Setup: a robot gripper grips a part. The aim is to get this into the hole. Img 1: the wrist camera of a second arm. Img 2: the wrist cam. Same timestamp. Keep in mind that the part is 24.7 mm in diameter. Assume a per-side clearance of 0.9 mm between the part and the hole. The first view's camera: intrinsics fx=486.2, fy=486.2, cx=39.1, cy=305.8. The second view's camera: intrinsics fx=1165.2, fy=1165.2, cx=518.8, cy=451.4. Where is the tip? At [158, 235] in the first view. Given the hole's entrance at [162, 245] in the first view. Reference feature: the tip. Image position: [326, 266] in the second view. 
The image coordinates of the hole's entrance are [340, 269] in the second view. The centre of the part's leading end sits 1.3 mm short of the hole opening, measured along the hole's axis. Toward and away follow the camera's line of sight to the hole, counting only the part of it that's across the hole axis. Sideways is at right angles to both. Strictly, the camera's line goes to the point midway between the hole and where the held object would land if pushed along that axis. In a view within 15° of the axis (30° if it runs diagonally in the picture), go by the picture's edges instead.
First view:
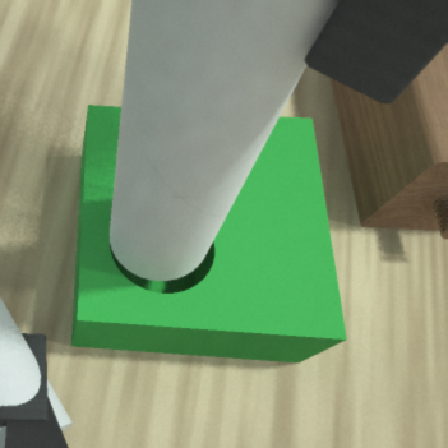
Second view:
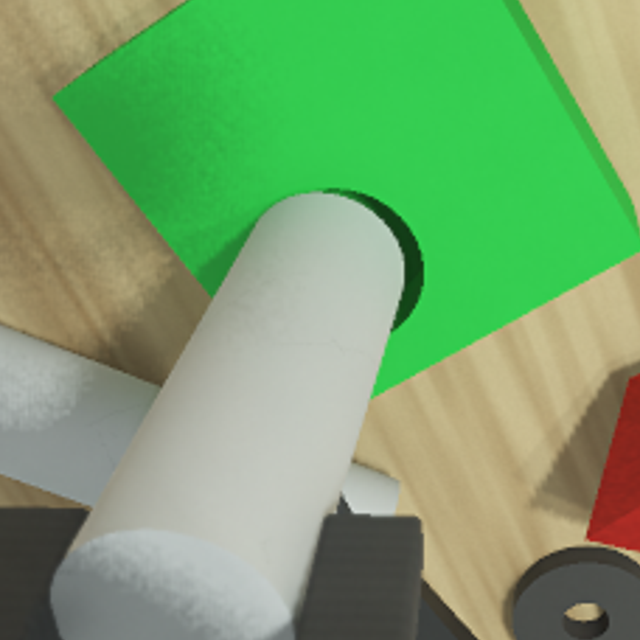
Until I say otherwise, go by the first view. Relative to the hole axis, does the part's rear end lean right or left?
Left
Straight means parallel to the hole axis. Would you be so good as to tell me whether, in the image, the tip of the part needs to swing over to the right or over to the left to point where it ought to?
It needs to swing 4° over to the left.
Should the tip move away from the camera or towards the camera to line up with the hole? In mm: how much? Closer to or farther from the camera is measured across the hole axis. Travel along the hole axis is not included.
Towards, 1.3 mm
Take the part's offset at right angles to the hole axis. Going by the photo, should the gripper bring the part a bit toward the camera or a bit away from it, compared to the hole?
A bit toward the camera, 1.3 mm.
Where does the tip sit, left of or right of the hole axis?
Left
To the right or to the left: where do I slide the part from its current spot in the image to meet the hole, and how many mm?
To the right, 1.8 mm
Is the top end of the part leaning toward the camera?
Yes
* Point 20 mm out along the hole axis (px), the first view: [184, 200]
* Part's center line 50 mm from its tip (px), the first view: [204, 83]
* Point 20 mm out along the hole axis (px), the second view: [322, 323]
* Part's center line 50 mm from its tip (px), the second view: [246, 452]
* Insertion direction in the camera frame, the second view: [0.00, -0.52, 0.85]
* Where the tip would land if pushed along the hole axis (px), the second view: [327, 263]
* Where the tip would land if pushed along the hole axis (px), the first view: [157, 238]
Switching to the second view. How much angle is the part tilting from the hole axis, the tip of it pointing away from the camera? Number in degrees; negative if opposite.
-5
